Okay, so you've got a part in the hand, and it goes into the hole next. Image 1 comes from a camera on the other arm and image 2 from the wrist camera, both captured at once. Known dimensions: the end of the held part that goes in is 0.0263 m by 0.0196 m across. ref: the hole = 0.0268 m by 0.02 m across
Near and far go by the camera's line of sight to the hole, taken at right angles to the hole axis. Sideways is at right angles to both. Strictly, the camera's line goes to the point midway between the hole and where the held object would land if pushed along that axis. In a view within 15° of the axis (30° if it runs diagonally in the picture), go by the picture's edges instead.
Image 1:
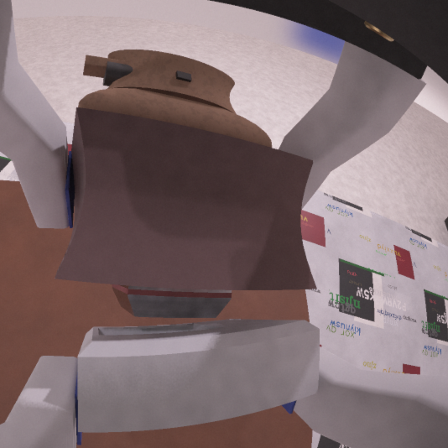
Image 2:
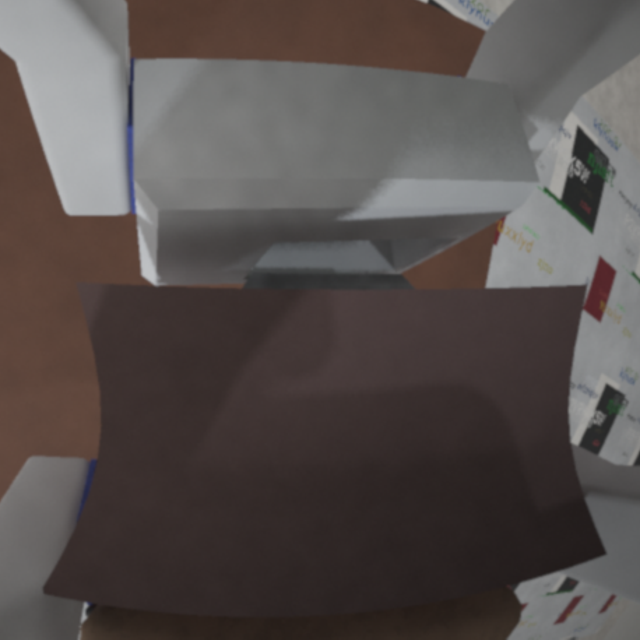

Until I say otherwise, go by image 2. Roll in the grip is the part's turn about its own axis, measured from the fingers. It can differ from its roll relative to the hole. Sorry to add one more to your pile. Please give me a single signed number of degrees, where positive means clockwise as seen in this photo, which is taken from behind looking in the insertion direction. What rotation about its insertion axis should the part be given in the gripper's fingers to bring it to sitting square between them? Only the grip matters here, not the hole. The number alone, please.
7

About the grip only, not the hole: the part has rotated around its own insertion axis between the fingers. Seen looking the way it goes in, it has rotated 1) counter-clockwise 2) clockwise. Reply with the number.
1
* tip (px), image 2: [318, 292]
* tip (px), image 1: [166, 312]
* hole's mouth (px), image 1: [154, 329]

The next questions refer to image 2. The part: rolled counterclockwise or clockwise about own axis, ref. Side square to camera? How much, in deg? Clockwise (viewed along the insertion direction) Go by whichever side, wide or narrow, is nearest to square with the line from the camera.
clockwise, 12 deg

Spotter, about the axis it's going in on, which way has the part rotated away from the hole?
Counterclockwise

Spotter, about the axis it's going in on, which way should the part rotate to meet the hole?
Clockwise
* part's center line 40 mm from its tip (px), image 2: [313, 568]
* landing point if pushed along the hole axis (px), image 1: [166, 327]

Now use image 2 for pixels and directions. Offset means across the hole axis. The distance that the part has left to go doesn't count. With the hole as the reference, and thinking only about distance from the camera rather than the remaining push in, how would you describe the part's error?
Further from the camera than the target

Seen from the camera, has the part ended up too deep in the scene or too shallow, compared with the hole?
Too deep
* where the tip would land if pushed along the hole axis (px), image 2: [316, 267]
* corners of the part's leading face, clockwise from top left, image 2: [252, 272], [401, 273], [370, 308], [245, 307]

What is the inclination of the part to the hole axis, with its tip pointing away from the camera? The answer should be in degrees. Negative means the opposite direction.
10

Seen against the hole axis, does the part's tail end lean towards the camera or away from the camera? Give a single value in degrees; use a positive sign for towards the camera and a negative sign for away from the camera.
10
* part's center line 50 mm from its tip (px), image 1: [176, 132]

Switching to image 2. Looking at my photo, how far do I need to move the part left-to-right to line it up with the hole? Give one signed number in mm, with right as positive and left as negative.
+4.8 mm

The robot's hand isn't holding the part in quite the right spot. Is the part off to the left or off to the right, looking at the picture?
It's off to the left.
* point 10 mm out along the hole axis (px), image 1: [153, 289]
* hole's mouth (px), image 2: [347, 260]

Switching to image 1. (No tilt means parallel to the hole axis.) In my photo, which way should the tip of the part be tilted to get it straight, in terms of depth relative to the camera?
Toward the camera
